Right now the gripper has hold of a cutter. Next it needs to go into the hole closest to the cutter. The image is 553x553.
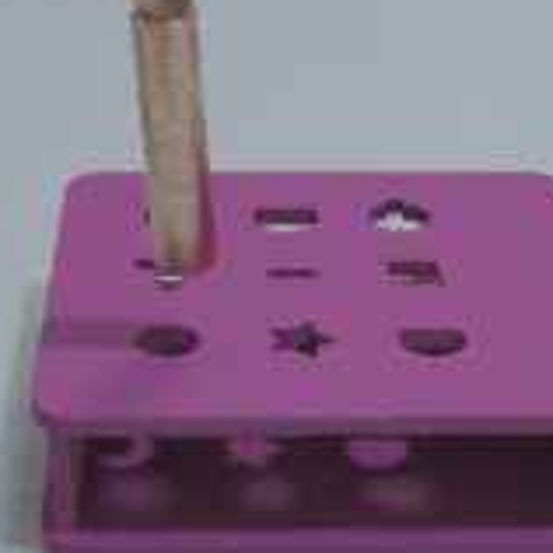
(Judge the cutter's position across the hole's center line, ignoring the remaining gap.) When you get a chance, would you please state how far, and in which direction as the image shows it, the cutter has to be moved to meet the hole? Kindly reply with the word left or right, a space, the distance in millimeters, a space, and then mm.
left 3 mm
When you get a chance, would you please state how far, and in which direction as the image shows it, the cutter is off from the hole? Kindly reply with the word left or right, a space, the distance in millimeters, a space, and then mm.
right 3 mm
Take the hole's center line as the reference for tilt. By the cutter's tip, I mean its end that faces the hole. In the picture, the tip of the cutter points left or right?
right
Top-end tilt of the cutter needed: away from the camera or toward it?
The top end needs tilting 11° away from the camera.
